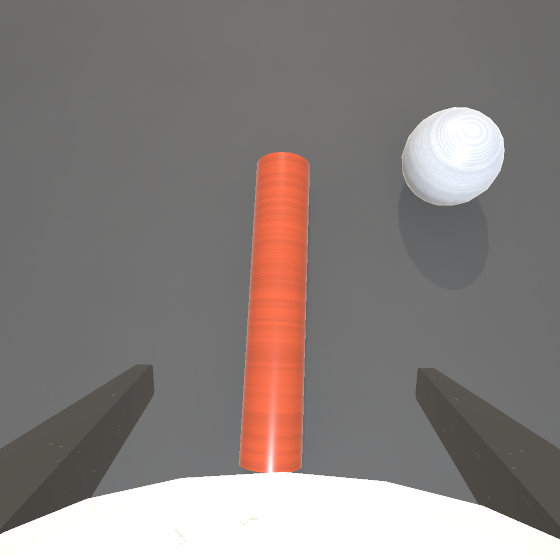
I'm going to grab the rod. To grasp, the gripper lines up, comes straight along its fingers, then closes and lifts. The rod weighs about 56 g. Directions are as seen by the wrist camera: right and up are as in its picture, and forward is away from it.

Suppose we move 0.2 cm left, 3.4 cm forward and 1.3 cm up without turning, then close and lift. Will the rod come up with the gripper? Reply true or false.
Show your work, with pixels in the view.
Open fingertips: (177, 321) and (378, 323)
Their height above the table: 3.0 cm
Way in: clear.
Between the pads: nothing. They close 0.3 cm short of it.
Answer: false
